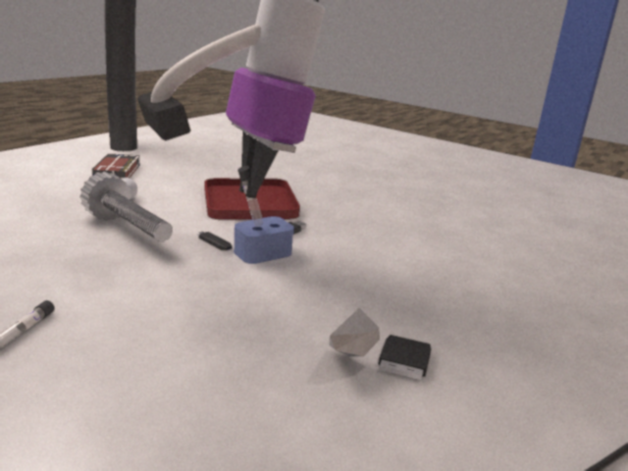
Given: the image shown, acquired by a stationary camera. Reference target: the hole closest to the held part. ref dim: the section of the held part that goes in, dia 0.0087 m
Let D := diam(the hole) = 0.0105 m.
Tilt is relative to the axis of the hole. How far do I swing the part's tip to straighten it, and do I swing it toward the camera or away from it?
7°, toward the camera
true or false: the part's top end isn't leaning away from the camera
true
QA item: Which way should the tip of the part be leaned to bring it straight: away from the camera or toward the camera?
The tip should be leaned 7° toward the camera.
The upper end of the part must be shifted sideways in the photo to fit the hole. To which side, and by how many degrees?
Right, 16°
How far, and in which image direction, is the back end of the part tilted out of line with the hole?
16° to the left
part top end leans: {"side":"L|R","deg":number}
{"side":"L","deg":16}
